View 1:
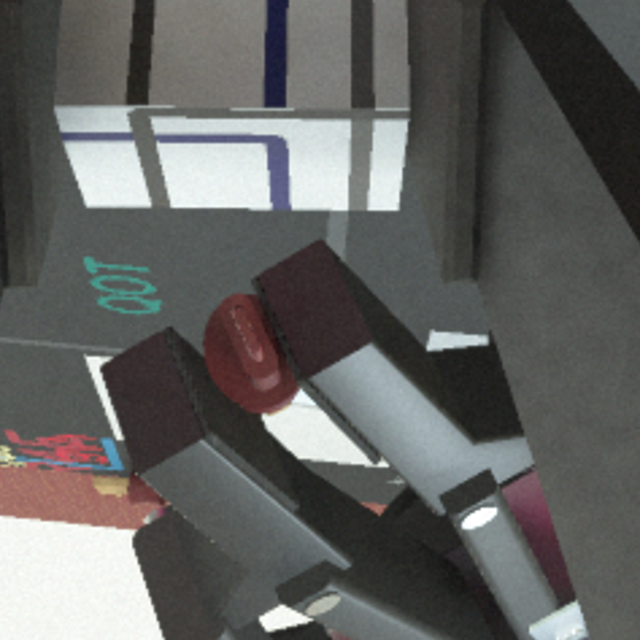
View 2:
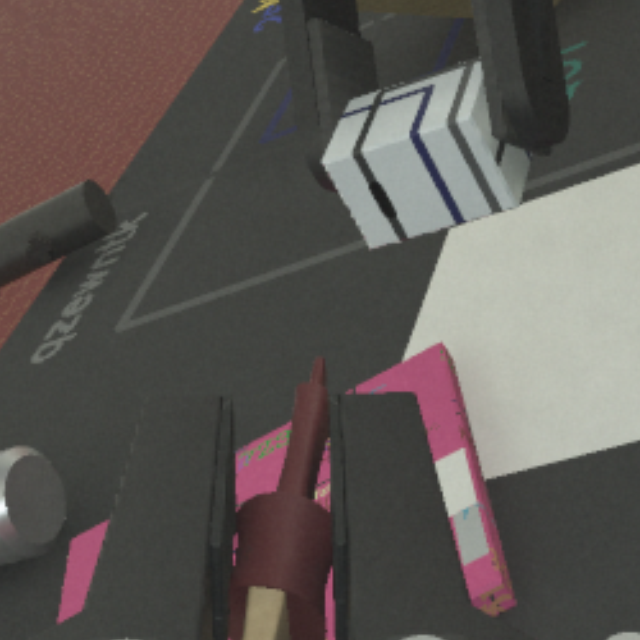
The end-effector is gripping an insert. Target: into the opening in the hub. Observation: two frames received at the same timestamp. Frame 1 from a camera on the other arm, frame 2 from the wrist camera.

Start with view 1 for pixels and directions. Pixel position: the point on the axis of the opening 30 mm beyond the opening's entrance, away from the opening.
(199, 256)
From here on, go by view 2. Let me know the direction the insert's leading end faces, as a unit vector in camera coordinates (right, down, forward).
[0.17, -0.63, 0.76]
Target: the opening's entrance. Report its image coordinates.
(382, 200)
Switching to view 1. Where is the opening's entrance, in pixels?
(169, 109)
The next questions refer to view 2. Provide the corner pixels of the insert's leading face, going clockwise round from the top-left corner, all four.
(315, 356), (325, 357), (326, 384), (317, 383)
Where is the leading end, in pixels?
(321, 370)
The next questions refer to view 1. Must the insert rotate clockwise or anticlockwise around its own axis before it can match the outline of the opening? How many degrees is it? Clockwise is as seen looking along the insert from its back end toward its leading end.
anticlockwise, 27 degrees
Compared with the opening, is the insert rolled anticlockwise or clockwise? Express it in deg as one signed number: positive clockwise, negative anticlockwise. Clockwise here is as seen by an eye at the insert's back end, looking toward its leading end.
27
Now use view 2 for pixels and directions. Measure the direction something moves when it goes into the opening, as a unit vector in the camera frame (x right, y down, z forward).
[0.25, -0.47, 0.85]
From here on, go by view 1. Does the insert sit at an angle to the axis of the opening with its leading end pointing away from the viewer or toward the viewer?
toward
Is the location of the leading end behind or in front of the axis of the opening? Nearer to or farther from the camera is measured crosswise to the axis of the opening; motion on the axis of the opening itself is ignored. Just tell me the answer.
in front
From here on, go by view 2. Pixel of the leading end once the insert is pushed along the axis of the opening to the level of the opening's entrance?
(396, 169)
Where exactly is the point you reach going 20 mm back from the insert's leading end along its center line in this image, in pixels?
(288, 533)
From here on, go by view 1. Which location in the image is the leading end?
(246, 330)
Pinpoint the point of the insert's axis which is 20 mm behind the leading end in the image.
(253, 350)
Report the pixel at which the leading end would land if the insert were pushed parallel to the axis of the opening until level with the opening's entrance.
(220, 156)
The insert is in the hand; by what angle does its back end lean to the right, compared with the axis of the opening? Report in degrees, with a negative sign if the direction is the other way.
2
